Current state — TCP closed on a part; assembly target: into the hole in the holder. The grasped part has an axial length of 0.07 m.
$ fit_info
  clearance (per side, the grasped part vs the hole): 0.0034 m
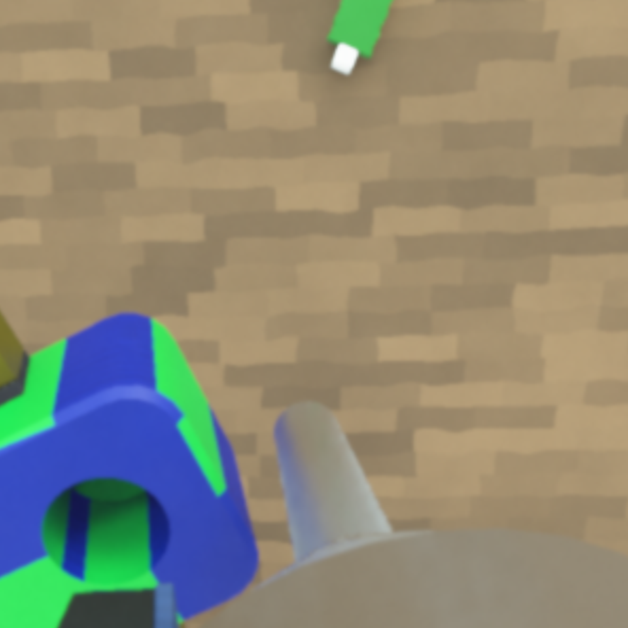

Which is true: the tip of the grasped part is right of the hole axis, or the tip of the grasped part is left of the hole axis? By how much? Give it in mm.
Right, 28.4 mm
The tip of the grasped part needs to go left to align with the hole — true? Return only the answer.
Yes
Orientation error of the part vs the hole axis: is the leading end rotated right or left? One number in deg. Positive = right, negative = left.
3
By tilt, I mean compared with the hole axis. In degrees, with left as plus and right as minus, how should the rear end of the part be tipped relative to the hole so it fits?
-3°
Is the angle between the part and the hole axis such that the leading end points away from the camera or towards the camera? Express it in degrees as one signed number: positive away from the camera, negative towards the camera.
1
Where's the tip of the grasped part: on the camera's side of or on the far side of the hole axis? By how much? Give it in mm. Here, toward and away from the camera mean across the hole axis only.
Camera's side, 10.7 mm
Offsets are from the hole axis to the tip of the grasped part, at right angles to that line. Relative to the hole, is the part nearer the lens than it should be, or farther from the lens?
Nearer
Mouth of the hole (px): (106, 533)
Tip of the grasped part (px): (305, 431)
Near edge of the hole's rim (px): (93, 478)
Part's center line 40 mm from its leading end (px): (367, 621)
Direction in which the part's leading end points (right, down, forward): [-0.05, -0.48, 0.88]
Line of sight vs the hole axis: 32 degrees
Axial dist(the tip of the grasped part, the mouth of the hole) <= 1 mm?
Yes
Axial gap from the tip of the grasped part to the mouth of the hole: 0.4 mm
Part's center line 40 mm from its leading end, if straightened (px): (389, 625)
